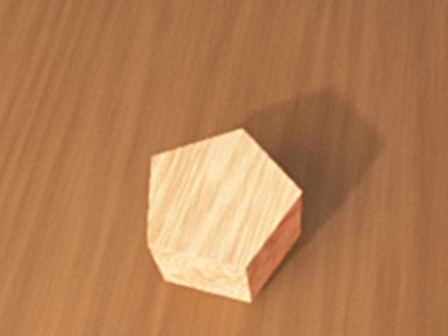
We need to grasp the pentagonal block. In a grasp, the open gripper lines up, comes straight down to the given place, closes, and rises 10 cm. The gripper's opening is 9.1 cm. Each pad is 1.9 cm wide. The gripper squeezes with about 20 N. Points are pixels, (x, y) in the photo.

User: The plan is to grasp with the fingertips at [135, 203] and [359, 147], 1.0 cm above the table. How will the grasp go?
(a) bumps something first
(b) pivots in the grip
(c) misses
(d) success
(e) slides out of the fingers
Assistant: d
